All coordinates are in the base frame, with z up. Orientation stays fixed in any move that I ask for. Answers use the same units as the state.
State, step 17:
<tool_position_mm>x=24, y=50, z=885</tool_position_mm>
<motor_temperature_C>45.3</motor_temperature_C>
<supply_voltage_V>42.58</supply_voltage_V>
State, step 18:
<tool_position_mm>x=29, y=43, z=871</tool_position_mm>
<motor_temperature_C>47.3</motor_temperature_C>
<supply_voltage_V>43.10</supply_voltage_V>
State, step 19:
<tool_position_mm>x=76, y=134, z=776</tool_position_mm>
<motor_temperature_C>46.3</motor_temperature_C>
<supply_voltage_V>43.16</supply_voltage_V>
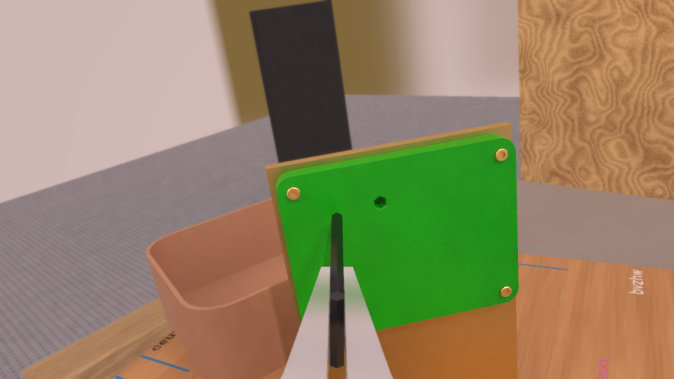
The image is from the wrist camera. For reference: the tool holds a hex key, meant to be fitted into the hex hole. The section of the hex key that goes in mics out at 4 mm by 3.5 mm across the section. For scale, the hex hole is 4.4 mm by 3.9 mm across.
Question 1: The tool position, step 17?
x=24, y=50, z=885

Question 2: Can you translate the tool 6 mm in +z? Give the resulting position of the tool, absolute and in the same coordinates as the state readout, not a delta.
x=76, y=134, z=782

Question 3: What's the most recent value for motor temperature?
46.3 C
